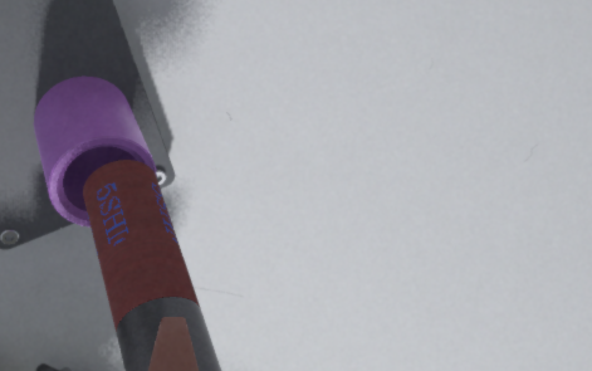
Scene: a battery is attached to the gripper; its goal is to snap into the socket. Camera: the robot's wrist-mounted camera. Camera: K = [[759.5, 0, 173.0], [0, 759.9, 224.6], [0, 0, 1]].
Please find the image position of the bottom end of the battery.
(120,187)
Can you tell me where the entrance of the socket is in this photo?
(103,184)
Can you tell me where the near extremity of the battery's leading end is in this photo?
(111,161)
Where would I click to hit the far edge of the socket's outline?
(114,214)
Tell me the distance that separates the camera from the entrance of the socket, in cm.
18.6 cm
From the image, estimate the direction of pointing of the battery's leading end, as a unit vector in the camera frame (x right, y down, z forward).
[-0.24, -0.72, 0.65]
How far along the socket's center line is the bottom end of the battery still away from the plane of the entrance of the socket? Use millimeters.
2 mm
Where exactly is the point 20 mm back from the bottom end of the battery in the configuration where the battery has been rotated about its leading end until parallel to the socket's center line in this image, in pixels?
(138,237)
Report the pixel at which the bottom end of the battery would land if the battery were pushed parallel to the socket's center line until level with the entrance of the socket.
(118,183)
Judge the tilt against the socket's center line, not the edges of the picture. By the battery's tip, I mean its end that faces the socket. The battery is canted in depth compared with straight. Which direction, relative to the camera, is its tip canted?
Toward the camera
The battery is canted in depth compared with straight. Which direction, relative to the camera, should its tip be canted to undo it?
Away from the camera
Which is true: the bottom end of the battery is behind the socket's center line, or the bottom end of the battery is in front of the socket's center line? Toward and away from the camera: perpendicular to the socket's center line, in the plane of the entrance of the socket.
Behind
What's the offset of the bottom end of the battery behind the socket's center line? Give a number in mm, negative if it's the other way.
+1
